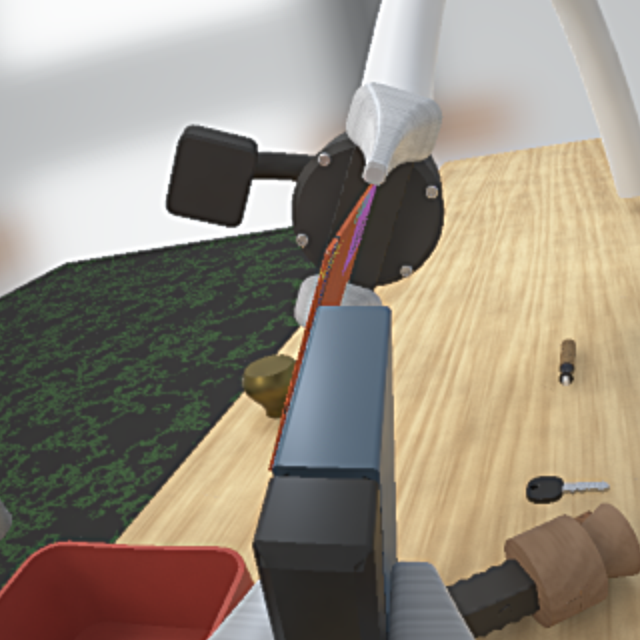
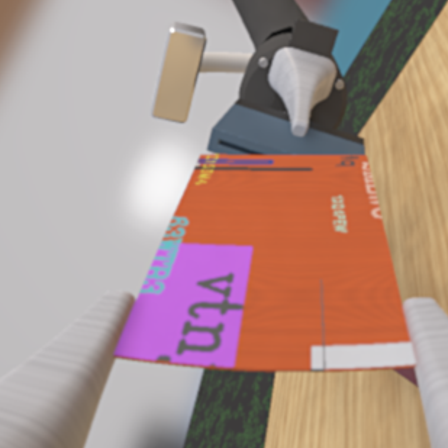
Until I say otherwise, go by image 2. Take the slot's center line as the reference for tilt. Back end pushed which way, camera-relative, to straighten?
Toward the camera.
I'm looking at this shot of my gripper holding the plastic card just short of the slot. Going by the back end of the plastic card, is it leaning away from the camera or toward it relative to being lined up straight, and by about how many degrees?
Away from the camera, 3°
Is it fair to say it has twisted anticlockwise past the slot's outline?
Yes
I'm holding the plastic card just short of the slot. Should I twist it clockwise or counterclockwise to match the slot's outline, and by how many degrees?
Clockwise, 17 degrees.
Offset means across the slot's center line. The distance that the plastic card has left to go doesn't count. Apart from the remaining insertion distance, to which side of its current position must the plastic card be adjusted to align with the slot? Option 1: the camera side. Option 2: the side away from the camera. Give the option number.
2
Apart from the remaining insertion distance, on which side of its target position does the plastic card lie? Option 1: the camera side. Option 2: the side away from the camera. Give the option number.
1
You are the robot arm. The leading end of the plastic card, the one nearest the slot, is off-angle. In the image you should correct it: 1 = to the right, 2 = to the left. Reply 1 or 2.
1
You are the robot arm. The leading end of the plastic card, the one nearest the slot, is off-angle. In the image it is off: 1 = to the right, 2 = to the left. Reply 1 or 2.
2
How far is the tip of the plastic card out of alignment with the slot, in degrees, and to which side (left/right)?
6 degrees, left
